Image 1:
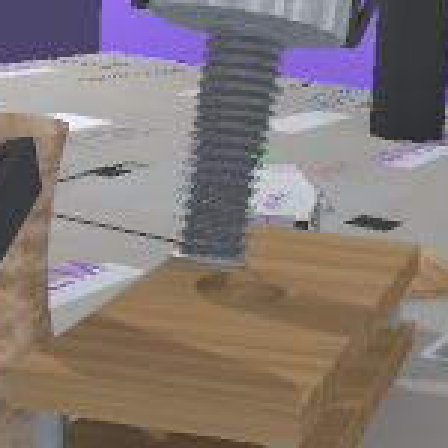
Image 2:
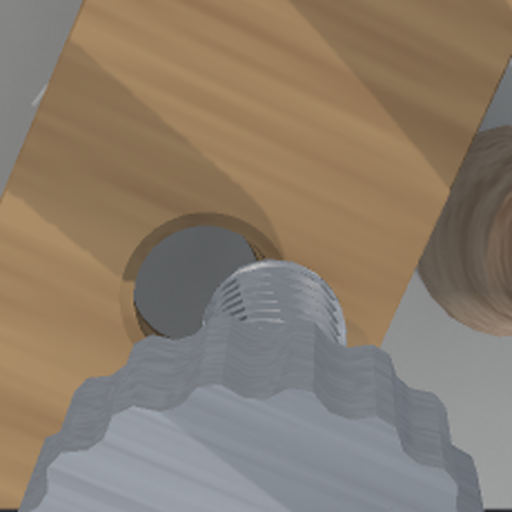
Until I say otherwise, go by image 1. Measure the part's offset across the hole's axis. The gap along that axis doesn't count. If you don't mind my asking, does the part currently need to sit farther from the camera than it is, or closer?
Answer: closer
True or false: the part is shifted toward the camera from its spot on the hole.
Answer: False
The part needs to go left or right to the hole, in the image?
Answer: Right
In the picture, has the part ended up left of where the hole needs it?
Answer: Yes
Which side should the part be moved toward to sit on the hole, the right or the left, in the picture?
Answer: right
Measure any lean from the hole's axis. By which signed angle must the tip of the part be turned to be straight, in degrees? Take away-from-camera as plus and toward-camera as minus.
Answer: +15.4°
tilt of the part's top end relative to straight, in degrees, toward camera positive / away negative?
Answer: -15.4°
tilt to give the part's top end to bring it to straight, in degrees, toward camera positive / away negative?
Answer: +15.4°
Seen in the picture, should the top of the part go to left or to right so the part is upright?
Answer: left
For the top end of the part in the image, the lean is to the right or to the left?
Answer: right
